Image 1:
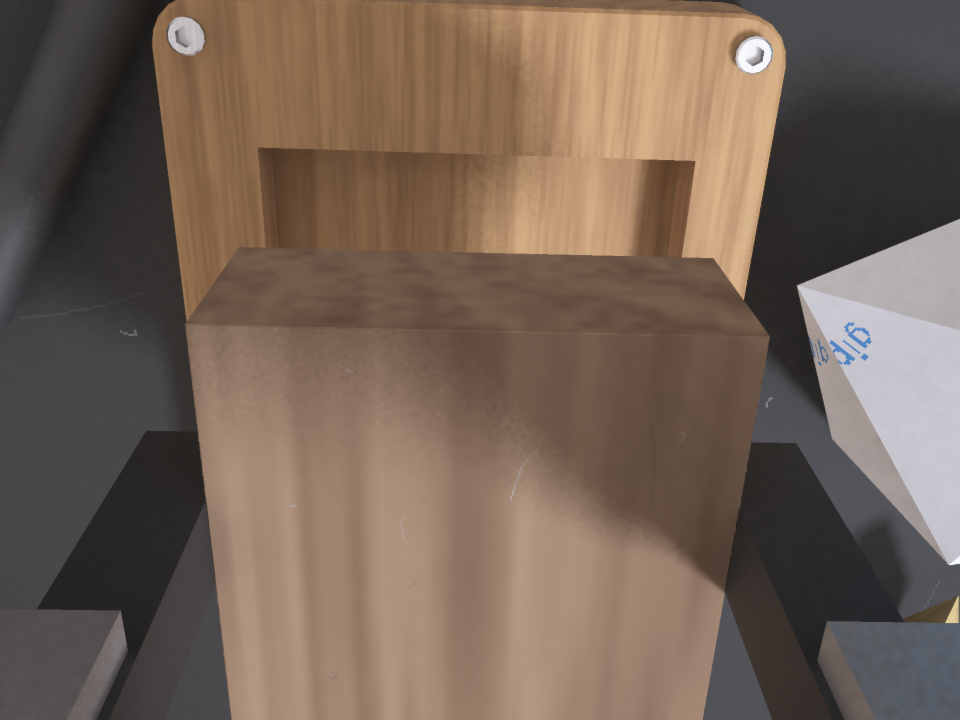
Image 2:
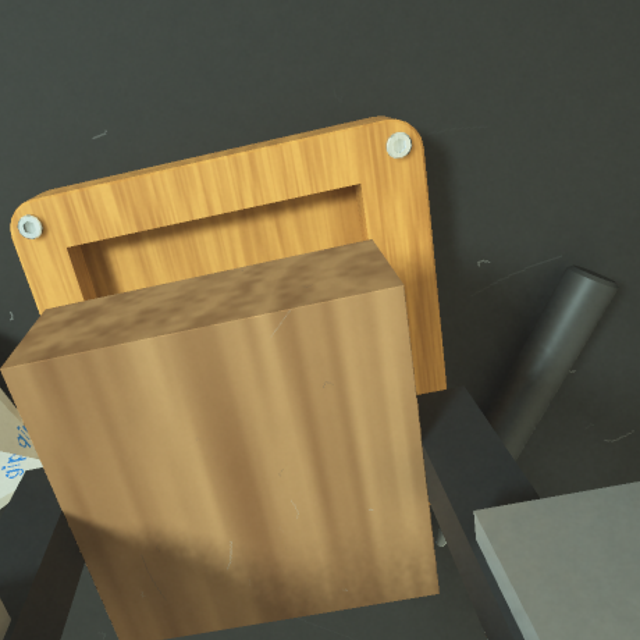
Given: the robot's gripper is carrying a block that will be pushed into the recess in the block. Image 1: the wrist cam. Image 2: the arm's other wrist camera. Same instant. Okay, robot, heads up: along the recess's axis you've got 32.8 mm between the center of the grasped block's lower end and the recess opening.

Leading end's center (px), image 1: (471, 455)
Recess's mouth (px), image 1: (471, 349)
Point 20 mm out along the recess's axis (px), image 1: (471, 409)
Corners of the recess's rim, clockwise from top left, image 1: (257, 147), (695, 160), (645, 513), (285, 505)
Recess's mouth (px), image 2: (242, 352)
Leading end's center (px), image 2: (241, 416)
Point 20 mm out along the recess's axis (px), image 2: (242, 388)
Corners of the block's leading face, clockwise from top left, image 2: (45, 309), (372, 238), (407, 507), (140, 554)
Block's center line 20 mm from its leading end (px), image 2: (241, 475)
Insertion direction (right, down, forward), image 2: [0.00, -0.42, 0.91]
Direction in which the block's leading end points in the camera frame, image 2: [-0.01, -0.45, 0.89]
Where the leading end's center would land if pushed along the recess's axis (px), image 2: (242, 352)
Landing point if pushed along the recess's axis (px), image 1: (471, 349)
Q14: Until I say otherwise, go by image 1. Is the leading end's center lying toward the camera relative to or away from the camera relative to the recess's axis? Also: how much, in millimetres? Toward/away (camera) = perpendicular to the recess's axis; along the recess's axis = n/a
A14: 0 mm
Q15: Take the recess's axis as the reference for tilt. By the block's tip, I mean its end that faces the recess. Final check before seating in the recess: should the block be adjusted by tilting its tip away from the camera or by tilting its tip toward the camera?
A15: It should be adjusted by tilting its tip 2° toward the camera.
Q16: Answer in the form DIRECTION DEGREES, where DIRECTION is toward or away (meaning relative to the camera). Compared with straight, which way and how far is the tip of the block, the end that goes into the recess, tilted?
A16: away 2
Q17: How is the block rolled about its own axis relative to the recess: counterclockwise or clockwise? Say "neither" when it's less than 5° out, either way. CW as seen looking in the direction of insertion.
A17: neither
